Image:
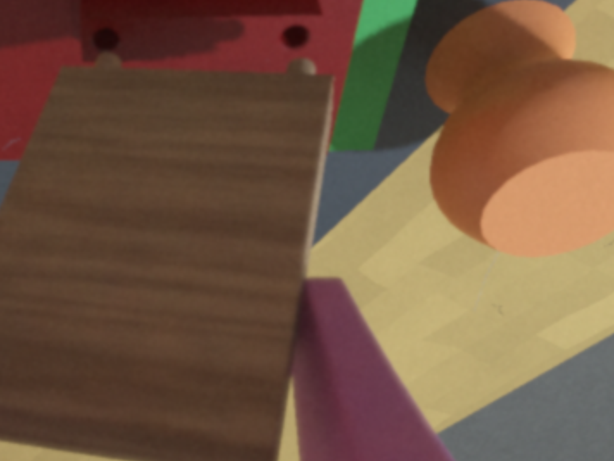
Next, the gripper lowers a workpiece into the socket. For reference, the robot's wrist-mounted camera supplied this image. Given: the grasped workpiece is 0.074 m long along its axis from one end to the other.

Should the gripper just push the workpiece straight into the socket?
Not yet. Swing the workpiece's back end 14.2° to the right, pivoting on its leading end. Twist it 7.7° clockwise, as seen from its back end. Then push it straight in.
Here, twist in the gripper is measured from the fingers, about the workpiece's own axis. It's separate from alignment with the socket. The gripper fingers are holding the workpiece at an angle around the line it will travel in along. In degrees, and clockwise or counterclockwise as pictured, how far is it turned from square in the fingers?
9.0 degrees, counterclockwise
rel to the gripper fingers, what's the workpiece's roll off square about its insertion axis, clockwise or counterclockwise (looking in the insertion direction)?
counterclockwise
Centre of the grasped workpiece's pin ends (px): (202, 64)
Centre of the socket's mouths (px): (200, 39)
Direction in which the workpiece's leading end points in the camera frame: [0.24, -0.80, 0.56]
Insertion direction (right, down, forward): [0.00, -0.80, 0.60]
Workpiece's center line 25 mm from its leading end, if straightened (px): (212, 165)
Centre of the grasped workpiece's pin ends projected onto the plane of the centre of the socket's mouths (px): (200, 39)
